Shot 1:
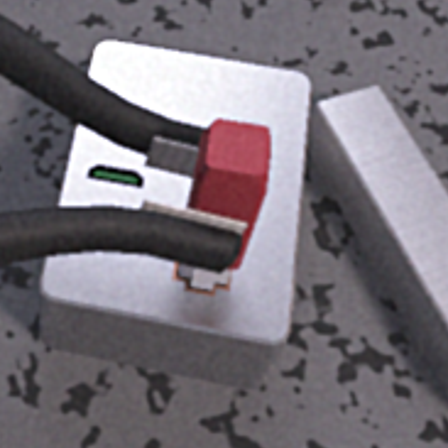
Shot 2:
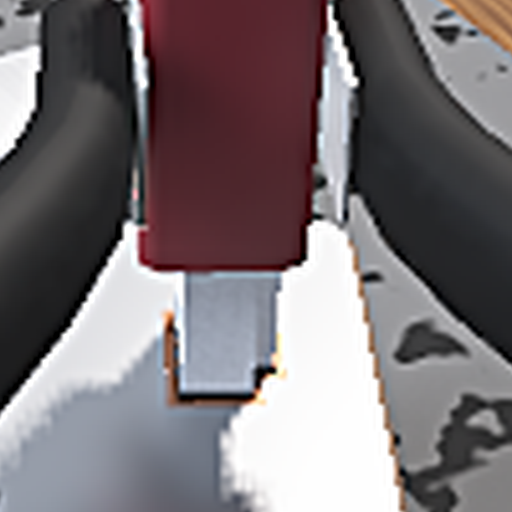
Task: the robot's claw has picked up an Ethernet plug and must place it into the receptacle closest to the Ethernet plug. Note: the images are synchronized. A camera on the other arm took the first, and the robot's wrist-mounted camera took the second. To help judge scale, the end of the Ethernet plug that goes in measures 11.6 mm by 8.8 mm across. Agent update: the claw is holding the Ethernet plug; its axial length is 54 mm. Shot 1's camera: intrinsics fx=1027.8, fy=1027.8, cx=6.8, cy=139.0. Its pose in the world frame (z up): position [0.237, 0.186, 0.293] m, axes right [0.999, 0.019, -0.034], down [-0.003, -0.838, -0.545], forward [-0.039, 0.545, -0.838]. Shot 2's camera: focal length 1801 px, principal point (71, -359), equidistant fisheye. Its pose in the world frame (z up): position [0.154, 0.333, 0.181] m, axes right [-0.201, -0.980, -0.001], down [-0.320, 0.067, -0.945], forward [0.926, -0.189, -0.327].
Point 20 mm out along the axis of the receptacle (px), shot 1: (214, 229)
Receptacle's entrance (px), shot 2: (212, 357)
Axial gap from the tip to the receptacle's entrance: 0.5 mm
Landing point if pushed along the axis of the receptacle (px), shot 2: (211, 355)
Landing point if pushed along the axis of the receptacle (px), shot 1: (203, 269)
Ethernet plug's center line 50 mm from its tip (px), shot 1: (235, 157)
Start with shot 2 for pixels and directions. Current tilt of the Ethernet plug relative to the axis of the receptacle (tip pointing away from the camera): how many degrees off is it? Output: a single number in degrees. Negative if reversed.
0
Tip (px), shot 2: (211, 351)
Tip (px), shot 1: (203, 268)
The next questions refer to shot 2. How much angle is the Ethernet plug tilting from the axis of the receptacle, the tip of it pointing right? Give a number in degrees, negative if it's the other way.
0
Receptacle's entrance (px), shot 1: (202, 269)
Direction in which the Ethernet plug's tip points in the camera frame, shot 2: [0.00, 0.95, 0.33]
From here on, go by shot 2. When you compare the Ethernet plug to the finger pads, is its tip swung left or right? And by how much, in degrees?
0°
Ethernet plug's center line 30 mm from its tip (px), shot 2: (225, 83)
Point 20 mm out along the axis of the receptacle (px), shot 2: (221, 186)
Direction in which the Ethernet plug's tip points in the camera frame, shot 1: [0.03, 0.55, 0.84]
